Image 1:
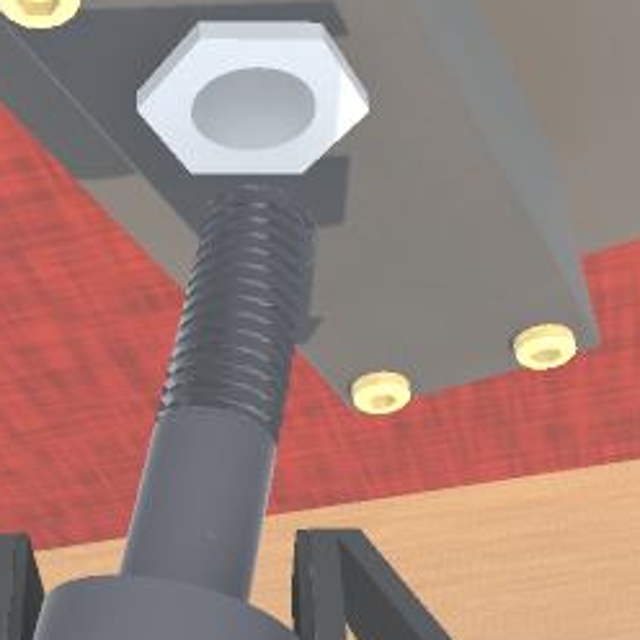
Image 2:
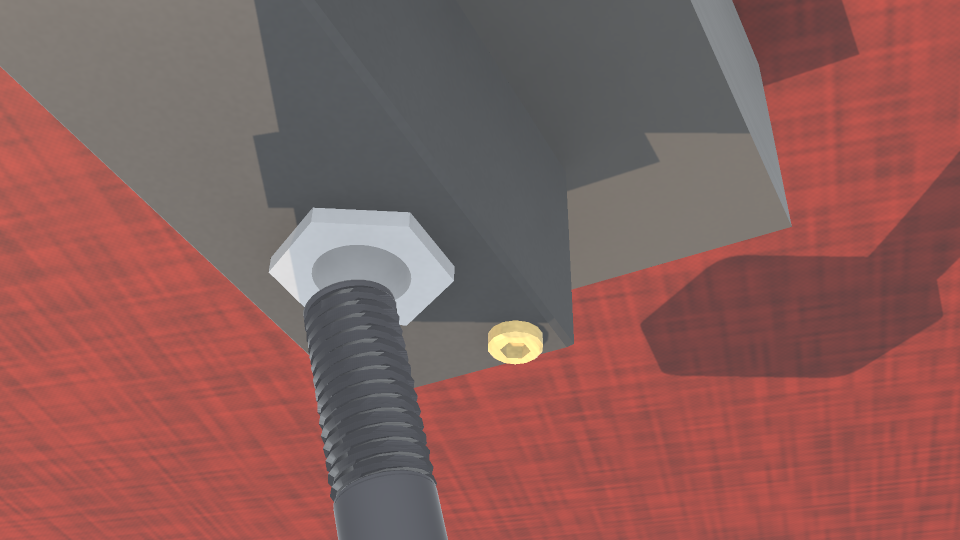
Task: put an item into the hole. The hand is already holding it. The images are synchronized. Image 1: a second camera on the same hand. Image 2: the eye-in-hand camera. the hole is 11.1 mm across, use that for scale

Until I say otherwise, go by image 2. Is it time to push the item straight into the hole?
No. Tilt the item's back end 13.1 degrees to the left, pivoting on its tip. Shift the item 0.10 cm to the right and 0.52 cm further from the camera. Then slide it straight in.
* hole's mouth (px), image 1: (253, 110)
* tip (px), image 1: (261, 218)
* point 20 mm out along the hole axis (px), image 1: (268, 298)
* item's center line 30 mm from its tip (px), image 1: (195, 531)
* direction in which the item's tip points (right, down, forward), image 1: [0.18, -0.76, 0.62]
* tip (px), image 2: (349, 306)
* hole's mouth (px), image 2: (361, 276)
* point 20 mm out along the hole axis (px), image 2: (347, 431)
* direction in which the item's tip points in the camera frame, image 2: [-0.21, -0.77, 0.60]
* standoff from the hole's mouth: 0.81 cm
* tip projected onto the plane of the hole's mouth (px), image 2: (355, 246)
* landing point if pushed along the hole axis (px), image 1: (256, 148)
